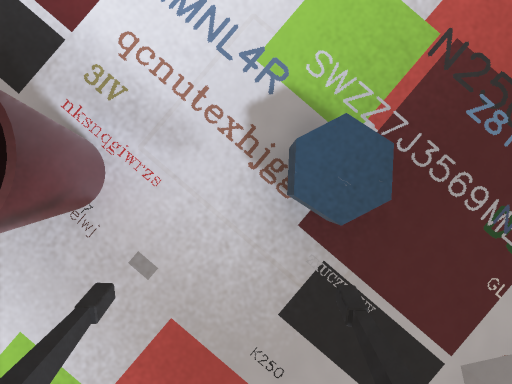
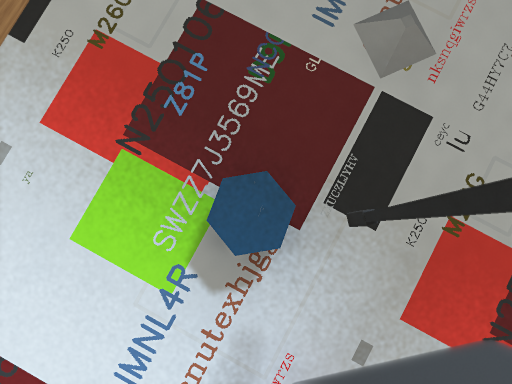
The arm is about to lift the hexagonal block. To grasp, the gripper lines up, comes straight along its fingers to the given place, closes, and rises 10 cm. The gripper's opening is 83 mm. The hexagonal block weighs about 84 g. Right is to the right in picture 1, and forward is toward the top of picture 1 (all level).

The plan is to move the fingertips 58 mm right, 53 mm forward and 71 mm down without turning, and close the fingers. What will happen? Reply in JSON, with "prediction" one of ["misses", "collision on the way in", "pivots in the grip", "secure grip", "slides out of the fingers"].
{"prediction": "secure grip"}

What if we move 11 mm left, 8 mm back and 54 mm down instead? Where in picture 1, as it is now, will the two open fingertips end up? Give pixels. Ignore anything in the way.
(135, 277) and (290, 278)

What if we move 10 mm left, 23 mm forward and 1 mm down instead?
(91, 229) and (309, 231)
